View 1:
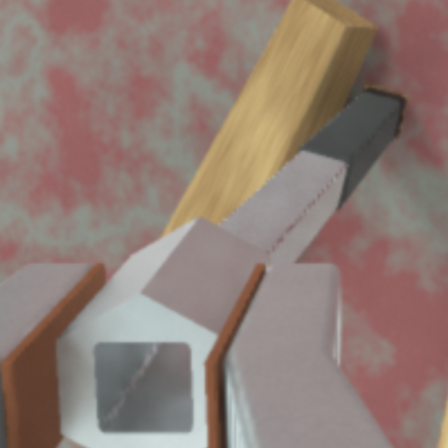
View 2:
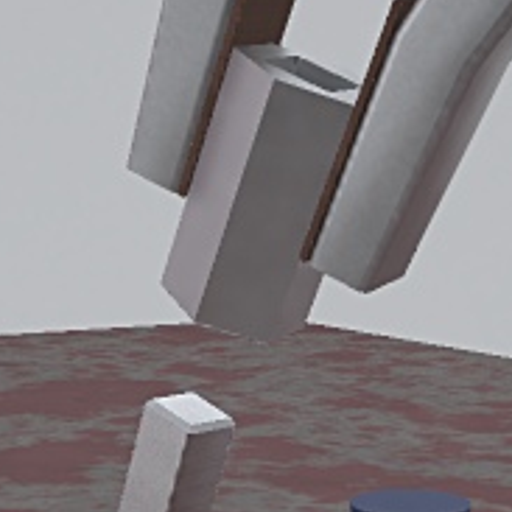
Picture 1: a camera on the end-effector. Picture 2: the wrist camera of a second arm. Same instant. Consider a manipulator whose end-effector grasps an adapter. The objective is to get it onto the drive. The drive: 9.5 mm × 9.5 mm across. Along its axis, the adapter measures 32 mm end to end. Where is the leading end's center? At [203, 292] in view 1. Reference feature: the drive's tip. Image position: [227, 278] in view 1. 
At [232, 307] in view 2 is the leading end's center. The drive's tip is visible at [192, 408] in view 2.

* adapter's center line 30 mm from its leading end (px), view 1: [148, 380]
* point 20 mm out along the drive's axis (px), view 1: [186, 322]
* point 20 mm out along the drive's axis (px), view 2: [228, 272]
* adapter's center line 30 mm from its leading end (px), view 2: [307, 89]
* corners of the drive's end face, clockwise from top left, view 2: [152, 398], [193, 392], [231, 417], [191, 425]
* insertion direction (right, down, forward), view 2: [-0.25, 0.84, 0.48]
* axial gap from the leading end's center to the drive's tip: 14.9 mm
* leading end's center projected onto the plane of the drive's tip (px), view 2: [204, 406]
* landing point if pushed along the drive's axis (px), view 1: [232, 262]
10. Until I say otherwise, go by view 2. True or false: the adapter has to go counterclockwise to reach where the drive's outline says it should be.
False.
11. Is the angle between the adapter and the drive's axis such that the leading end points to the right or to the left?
left
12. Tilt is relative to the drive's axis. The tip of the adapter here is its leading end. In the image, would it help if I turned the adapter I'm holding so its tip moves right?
Yes
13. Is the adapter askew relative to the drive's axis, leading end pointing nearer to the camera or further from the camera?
further
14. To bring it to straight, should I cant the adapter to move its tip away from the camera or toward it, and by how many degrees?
Tip toward the camera, 3.1°
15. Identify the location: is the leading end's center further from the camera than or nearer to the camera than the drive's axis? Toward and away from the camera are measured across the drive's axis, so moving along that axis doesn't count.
further
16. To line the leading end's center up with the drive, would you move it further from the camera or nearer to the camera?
nearer
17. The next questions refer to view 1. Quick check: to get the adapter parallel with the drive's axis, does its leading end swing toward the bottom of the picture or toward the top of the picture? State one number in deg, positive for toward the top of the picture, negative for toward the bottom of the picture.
-1.3
